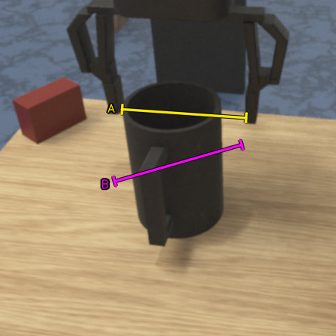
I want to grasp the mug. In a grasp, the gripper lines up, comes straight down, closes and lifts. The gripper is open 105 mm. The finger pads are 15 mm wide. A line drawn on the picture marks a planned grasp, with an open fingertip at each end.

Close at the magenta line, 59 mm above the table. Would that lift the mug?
Yes
